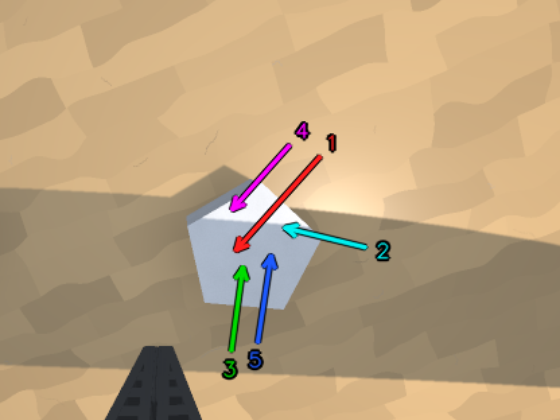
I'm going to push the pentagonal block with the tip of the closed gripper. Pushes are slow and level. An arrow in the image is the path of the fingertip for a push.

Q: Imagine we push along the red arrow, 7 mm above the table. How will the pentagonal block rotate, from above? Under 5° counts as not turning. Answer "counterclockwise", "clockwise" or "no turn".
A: no turn
